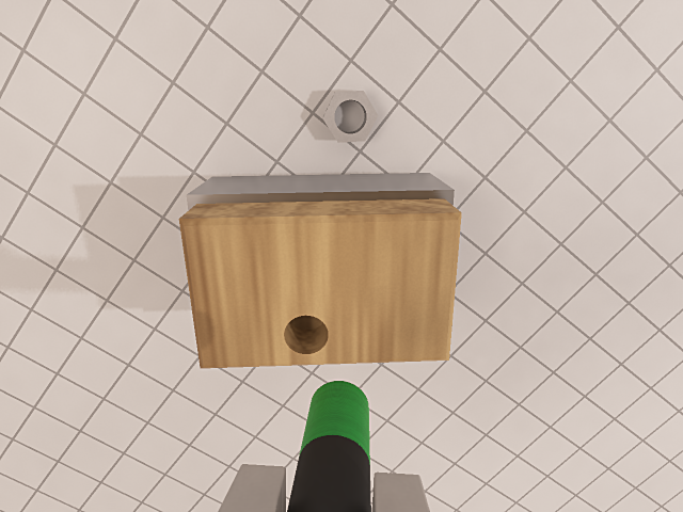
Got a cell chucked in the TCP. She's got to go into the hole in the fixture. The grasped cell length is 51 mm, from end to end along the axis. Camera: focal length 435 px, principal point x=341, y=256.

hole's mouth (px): x=306, y=335
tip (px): x=339, y=406
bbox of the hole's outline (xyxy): [284, 315, 328, 354]
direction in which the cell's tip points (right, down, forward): [0.05, -0.22, 0.97]
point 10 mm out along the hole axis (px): x=305, y=351
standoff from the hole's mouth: 4.34 cm
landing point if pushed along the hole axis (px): x=334, y=321
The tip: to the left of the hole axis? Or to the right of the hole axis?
right
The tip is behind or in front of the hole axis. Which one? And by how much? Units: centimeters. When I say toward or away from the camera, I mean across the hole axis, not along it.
in front, 0.53 cm
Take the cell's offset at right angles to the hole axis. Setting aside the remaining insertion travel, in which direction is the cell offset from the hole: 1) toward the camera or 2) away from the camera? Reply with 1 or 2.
1
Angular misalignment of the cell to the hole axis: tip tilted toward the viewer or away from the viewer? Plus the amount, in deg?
away, 7°
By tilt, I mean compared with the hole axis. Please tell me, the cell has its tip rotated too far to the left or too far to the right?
Too far to the right.
